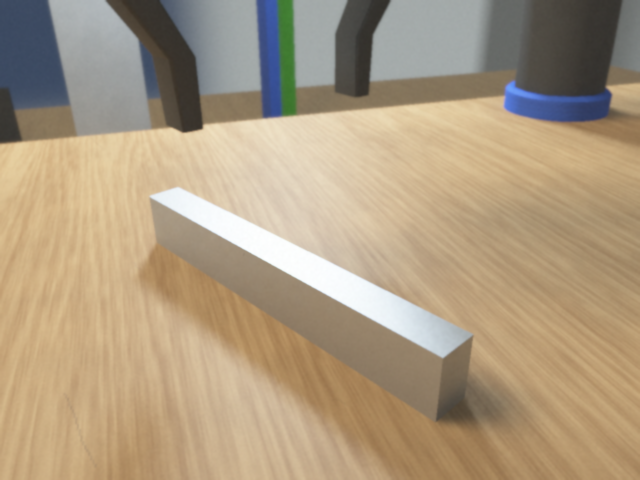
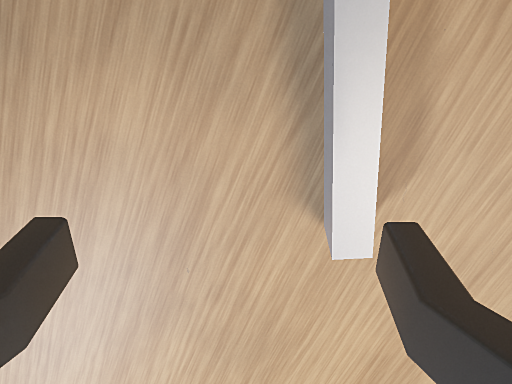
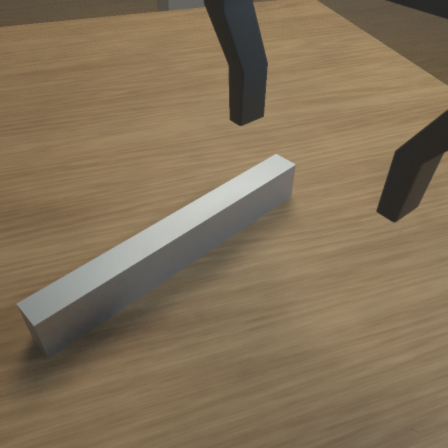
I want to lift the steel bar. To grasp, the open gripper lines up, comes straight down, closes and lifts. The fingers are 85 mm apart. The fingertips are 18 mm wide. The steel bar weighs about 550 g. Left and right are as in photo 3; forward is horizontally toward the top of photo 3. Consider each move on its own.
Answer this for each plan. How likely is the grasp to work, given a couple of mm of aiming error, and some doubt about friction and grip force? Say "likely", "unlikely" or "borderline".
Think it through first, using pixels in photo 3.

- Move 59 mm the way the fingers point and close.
Open fingertips: (247, 207) and (358, 292)
Their height above the table: 7 mm
Way in: a finger hits the steel bar at (250, 171).
Answer: unlikely

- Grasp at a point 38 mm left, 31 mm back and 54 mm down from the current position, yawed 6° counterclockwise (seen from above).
Open fingertips: (176, 239) and (298, 333)
Their height above the table: 12 mm
Way in: a finger hits the steel bar at (180, 209).
Answer: unlikely

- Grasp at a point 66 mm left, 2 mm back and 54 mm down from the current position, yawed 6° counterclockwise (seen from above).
Open fingertips: (132, 205) and (234, 283)
Their height above the table: 12 mm
Way in: clear.
The fingers overlap it by 14 mm from their tips.
Width at the pads: 15 mm
Once gripped, the pads press on it head-on.
Weight: about 550 g
Center of mass: (180, 239), 1 mm horizontally from the middle of where it's gripped
The pads can hold that.
Answer: likely

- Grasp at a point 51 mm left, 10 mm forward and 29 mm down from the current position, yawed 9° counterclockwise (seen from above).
Open fingertips: (153, 159) and (270, 228)
Their height above the table: 37 mm
Way in: clear.
Between the pads: nothing. They close 12 mm short of it.
Answer: unlikely

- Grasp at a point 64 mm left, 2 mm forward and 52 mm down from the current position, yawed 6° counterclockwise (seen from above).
Open fingertips: (136, 197) and (239, 273)
Their height above the table: 14 mm
Way in: clear.
The fingers overlap it by 11 mm from their tips.
Width at the pads: 15 mm
Once gripped, the pads press on it head-on.
Weight: about 550 g
Center of mass: (180, 239), 4 mm horizontally from the middle of where it's gripped
The pads can hold that.
Answer: likely
